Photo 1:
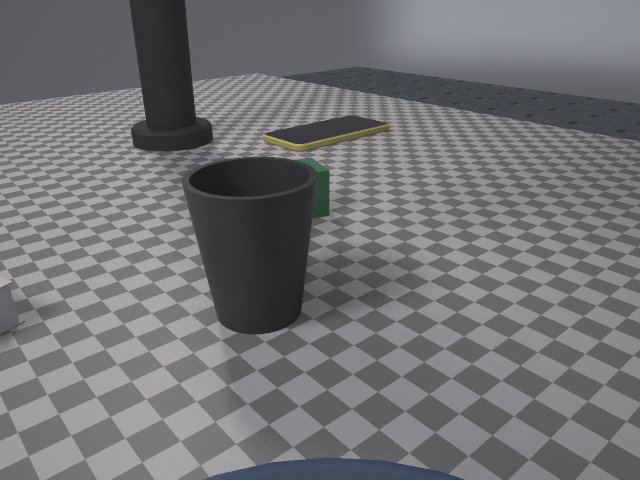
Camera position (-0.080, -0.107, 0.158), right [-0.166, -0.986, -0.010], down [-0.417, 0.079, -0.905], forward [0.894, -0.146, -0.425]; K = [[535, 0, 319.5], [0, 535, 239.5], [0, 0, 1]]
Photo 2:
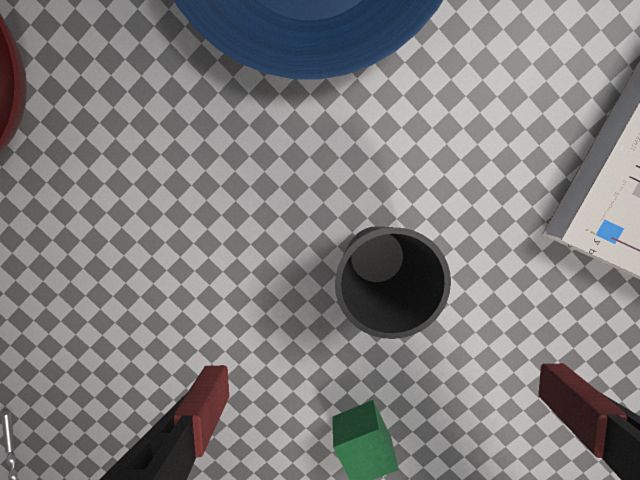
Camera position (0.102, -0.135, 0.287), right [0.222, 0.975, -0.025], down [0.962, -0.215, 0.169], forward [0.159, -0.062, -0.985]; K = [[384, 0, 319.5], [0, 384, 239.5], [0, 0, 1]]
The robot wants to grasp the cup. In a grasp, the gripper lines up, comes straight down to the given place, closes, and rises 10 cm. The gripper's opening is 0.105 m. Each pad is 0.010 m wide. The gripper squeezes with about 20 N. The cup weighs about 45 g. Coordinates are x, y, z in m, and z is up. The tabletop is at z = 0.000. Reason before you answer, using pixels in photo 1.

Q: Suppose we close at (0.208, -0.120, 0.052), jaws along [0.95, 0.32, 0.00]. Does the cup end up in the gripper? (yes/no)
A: Open fingertips: (229, 171) and (302, 228)
Their height above the table: 0.052 m
Way in: a finger hits the cup at (315, 180).
Answer: no
